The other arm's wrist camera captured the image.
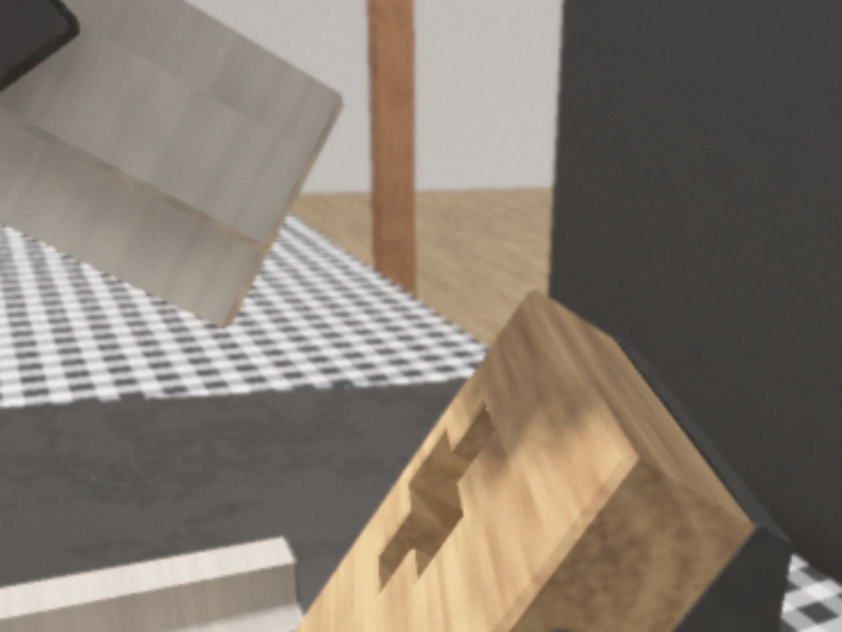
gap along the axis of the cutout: 52.2 mm
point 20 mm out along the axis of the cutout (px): [344, 453]
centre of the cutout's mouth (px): [430, 497]
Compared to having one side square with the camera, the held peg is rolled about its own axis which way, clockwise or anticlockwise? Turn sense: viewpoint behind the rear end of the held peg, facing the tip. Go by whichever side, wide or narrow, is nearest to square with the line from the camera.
anticlockwise
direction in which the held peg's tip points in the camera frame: [0.83, 0.42, 0.37]
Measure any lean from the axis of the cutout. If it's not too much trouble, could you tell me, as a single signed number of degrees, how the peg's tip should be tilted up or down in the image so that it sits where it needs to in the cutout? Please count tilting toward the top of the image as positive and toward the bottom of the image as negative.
-3°
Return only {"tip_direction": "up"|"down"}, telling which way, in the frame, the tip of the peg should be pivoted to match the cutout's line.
{"tip_direction": "down"}
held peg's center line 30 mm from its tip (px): [95, 117]
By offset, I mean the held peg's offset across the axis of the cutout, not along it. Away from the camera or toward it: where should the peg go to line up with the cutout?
Away from it
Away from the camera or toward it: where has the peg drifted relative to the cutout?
Toward it
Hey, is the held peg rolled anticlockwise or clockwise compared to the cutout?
anticlockwise
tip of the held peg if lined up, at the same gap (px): [187, 372]
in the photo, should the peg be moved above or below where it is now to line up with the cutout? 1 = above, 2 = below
2
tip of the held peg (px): [286, 218]
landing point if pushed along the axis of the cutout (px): [547, 377]
